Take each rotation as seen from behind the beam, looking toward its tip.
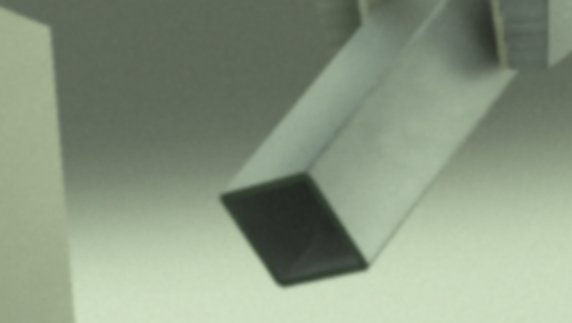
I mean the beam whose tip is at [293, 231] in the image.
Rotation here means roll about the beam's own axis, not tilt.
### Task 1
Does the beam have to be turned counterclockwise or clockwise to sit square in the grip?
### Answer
Counterclockwise
